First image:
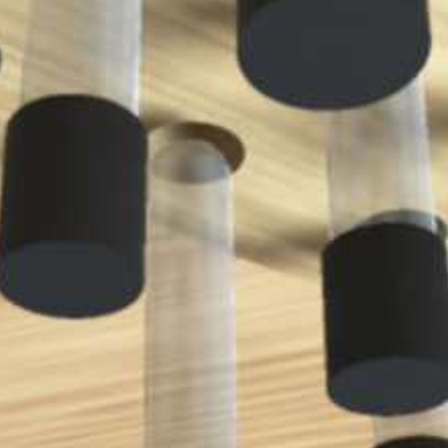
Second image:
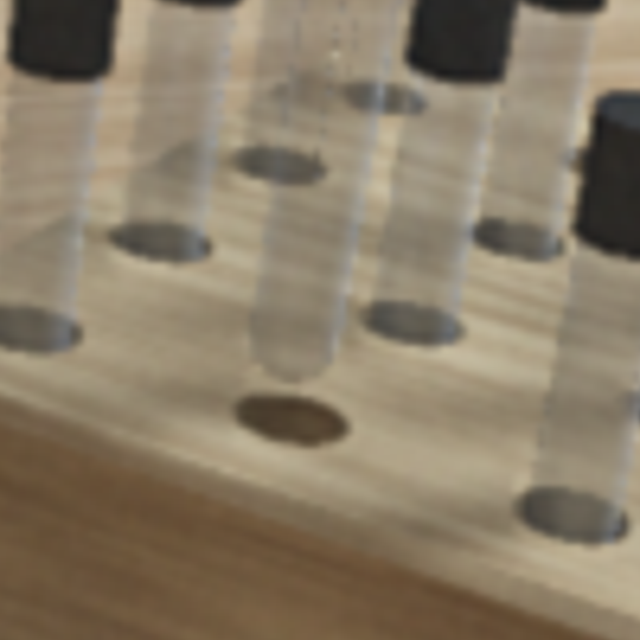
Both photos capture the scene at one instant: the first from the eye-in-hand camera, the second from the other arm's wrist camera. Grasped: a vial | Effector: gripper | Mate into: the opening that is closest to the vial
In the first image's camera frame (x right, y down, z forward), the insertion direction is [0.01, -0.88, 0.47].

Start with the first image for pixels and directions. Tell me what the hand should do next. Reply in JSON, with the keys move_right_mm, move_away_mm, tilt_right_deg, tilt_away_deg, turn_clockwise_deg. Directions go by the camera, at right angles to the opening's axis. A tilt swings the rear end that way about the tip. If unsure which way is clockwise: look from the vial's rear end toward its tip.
{"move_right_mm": 0.3, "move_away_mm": 4.1, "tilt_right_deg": -1, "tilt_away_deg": -2, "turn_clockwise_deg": 0}

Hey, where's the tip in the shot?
(189, 147)

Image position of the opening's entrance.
(192, 154)

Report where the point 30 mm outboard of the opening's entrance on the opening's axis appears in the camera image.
(190, 423)

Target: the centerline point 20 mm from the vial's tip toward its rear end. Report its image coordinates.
(189, 330)

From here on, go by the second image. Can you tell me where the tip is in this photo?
(285, 377)

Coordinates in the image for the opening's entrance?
(291, 419)

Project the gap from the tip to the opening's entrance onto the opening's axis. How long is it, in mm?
2.2 mm

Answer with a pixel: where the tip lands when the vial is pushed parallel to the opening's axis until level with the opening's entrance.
(282, 398)

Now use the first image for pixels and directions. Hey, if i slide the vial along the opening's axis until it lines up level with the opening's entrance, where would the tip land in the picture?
(189, 129)

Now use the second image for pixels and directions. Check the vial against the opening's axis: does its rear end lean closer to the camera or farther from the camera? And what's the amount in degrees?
2° closer

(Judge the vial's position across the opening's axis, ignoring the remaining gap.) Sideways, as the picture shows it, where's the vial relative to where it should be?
Too far left

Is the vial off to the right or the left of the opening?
It's off to the left.
